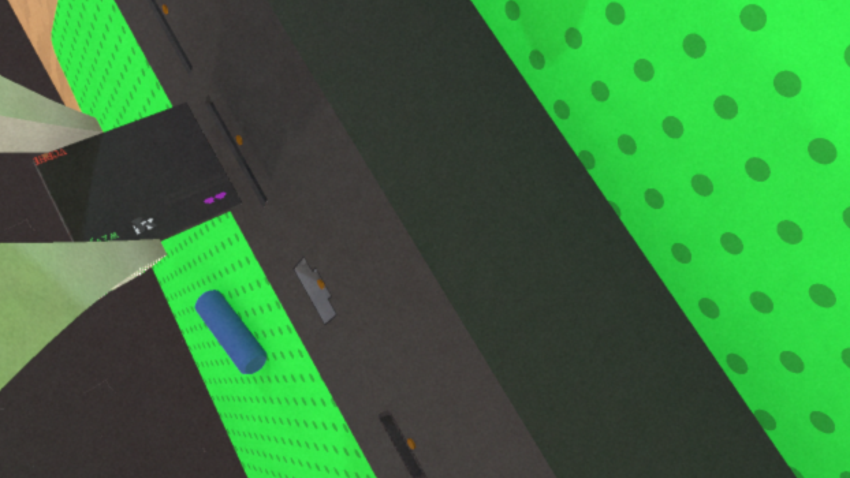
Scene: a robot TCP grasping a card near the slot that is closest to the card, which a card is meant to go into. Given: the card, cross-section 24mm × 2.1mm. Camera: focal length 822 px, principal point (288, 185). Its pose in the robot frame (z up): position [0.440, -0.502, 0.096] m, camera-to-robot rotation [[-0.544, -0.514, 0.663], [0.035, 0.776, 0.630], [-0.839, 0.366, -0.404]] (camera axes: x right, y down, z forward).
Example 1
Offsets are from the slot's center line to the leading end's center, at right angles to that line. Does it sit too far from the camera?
No.
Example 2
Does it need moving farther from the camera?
Yes.
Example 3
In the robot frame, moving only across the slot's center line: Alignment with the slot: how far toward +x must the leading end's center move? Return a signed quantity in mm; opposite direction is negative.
1.4
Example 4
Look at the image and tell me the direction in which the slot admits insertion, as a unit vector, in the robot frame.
[0.00, 0.00, -1.00]
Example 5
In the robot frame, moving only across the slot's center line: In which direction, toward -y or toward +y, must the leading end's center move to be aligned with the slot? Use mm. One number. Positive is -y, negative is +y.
-2.5
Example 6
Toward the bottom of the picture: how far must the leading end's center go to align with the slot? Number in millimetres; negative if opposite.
1.1
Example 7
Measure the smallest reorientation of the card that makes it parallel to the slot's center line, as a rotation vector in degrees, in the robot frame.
[0, 0, 0]
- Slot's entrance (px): (235, 150)
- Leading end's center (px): (213, 153)
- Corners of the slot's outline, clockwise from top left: (208, 97), (265, 199), (262, 204), (206, 104)
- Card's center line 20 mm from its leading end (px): (120, 190)
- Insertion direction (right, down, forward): [0.84, -0.37, 0.40]
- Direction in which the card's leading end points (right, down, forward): [0.84, -0.37, 0.40]
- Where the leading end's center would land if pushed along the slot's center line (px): (238, 143)
